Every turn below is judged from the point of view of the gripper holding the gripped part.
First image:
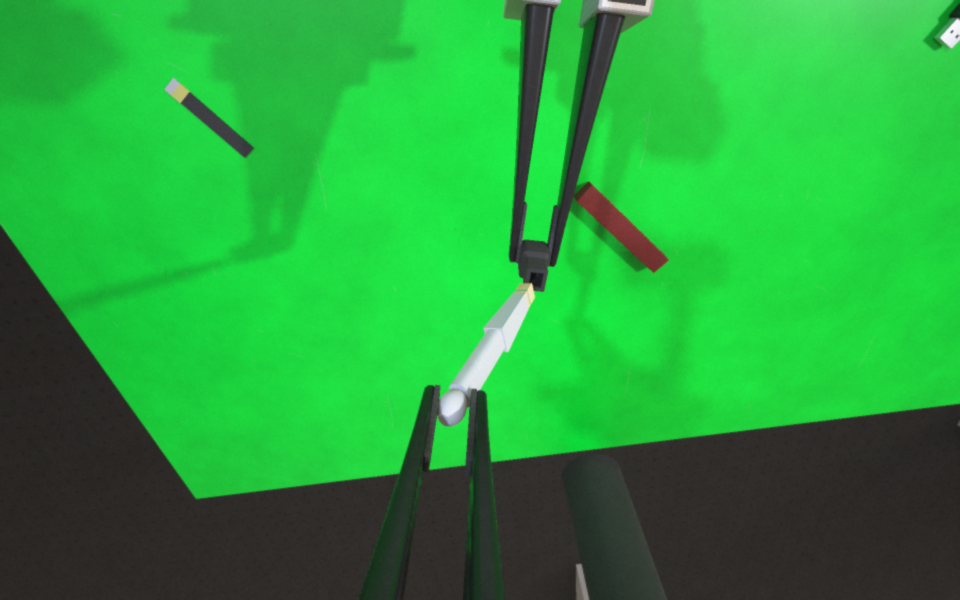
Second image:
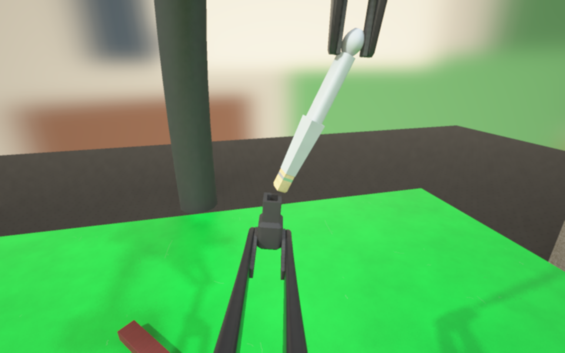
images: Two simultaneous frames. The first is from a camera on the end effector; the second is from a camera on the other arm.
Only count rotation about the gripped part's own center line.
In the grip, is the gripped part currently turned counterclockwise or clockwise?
counterclockwise
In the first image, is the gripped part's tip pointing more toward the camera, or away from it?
away
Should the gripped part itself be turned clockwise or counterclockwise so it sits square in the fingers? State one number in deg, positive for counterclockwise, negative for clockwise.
-21
